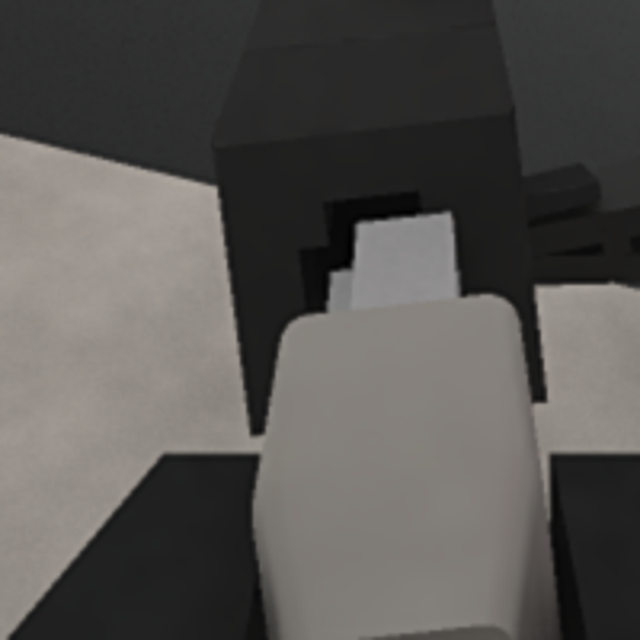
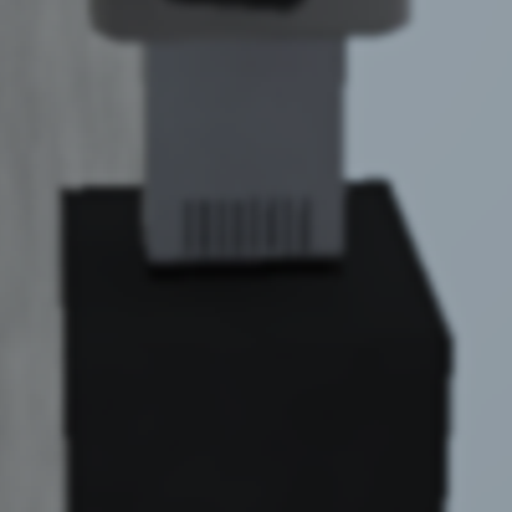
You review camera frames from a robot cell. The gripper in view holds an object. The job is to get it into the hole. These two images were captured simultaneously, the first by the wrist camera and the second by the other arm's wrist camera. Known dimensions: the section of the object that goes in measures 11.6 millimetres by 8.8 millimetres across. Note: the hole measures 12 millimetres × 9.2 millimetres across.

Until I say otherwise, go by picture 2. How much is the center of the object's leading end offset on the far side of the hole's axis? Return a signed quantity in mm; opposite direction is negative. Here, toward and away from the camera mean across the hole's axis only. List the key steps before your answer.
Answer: Picture 2: tip at (240, 235), hole at (241, 252)
Picture 1: tip at (413, 295), hole at (380, 275)
Let g be the gap along the axis, d the offset away from picture 2's camera, and s the offset to the right in picture 2
s ≈ 0.0 mm
In picture 2 it looks 1.0 mm out along the axis: 0.9 g + 0.44 d = 1.0
In picture 1 it looks 2.4 mm across the axis (right is positive): -1.0 d - 0.05 s = 2.4
Solving: g = 2.3 mm, d = -2.4 mm
Answer: -2.4
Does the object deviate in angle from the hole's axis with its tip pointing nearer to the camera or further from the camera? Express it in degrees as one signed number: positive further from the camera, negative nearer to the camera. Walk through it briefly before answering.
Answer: Tip at (240, 235)
10 mm back along its center line: (241, 82)
If it were straight, that would be at (241, 82)
The difference has a component of 0.2 px further from the camera
At about 6.2 px/mm, that's 0.2 / 6.2 = 0.0 mm
Its back end leans asin(0.0 / 10) = 0° that way
Answer: 0
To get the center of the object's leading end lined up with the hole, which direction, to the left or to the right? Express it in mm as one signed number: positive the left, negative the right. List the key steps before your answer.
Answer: Tip at (240, 235), hole at (241, 252)
Gap along the axis ≈ 2.3 mm
Pushed straight in, it lands at (240, 269)
Its miss has a component of 0.8 px to the left
Scale that way ≈ 16.15 px/mm
Offset = 0.8 / 16.15 = 0.0 mm
Answer: 0.0
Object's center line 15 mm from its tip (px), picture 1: (414, 450)
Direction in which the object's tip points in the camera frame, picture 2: [0.01, 0.96, 0.28]
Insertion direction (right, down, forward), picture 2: [0.01, 0.96, 0.28]
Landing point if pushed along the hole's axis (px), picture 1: (413, 275)
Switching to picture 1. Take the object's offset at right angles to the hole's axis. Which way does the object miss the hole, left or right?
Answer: right
